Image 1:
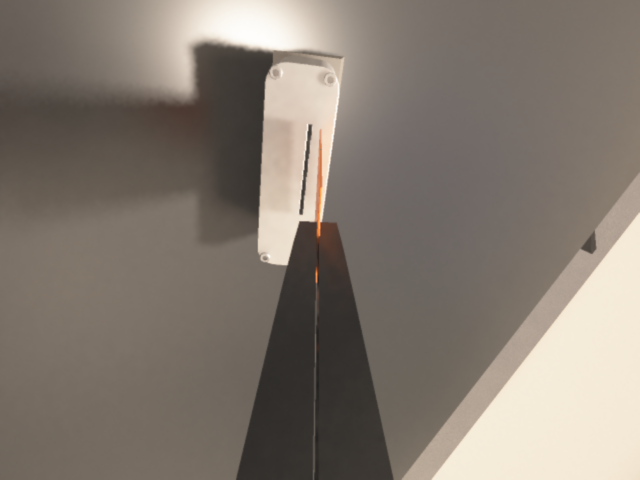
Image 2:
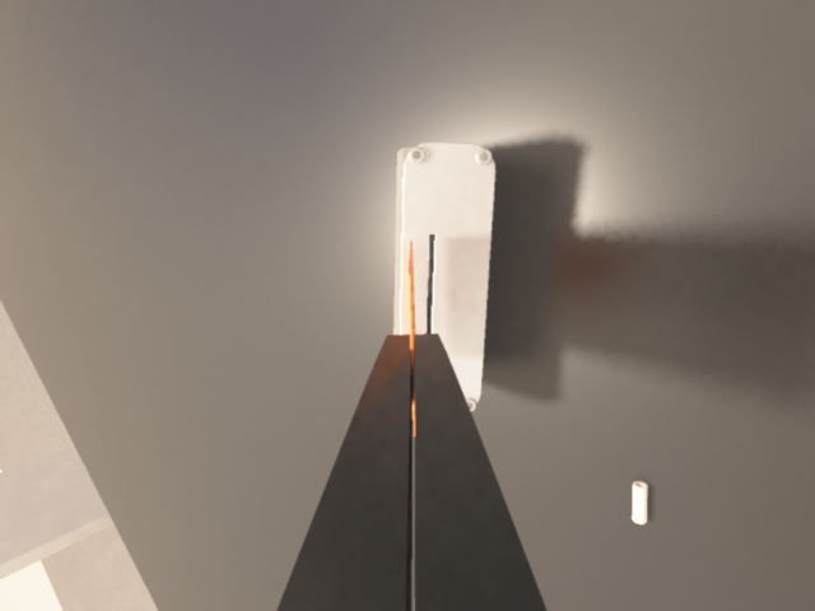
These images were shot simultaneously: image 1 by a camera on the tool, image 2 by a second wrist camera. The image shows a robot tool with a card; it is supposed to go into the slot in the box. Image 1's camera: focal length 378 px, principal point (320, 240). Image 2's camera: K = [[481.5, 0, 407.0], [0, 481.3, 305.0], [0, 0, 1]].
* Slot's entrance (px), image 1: (305, 172)
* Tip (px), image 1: (317, 176)
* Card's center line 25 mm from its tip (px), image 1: (317, 193)
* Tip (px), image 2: (413, 301)
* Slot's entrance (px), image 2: (430, 296)
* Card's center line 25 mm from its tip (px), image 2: (413, 316)
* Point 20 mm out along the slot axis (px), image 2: (431, 306)
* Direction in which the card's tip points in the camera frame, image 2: [0.01, -0.23, 0.97]
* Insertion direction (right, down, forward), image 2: [0.01, -0.23, 0.97]
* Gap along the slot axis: 7.8 mm
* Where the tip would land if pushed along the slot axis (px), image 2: (413, 297)
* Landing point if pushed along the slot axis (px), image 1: (317, 172)
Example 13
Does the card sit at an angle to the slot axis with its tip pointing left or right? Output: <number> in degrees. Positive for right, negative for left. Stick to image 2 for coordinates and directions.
0
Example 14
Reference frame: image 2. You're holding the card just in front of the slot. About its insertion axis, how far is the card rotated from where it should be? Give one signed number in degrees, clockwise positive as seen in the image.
-4°
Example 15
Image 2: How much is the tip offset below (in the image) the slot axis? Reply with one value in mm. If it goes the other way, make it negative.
0.8
